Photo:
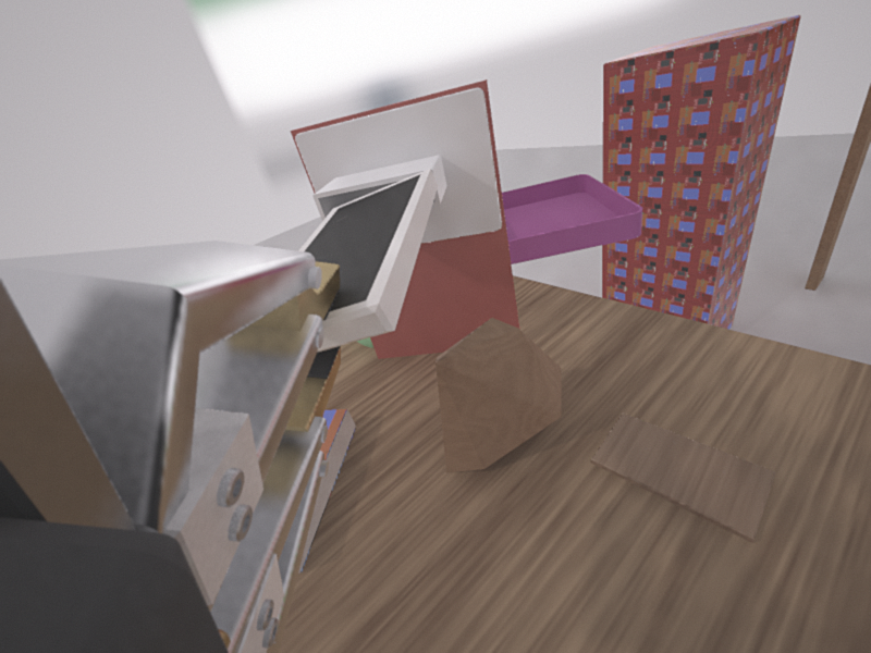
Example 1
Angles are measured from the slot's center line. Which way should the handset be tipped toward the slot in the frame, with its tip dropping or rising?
dropping
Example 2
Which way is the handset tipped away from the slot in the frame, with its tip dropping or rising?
rising
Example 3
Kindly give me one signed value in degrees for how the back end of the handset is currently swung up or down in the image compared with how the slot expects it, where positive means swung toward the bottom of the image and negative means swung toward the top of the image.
+3.6°
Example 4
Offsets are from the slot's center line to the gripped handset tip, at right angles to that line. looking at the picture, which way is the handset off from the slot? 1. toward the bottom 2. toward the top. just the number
2
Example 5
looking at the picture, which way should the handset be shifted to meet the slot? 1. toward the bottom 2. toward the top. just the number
1
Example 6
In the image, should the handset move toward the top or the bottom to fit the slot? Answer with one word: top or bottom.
bottom
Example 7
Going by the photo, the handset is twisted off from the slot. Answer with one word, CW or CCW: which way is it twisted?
CCW
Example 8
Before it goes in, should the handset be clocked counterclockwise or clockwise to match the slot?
clockwise
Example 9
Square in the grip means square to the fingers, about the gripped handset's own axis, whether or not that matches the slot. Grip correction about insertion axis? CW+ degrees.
+29.8°
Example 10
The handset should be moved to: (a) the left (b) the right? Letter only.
a
